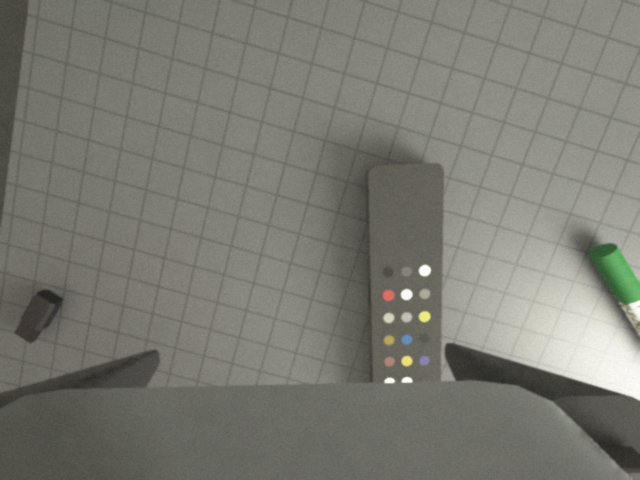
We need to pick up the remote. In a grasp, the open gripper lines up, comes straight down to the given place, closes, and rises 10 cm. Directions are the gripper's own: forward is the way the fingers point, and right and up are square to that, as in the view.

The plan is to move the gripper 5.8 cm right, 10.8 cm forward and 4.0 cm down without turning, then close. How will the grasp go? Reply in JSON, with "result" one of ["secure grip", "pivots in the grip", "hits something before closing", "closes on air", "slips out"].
{"result": "closes on air"}
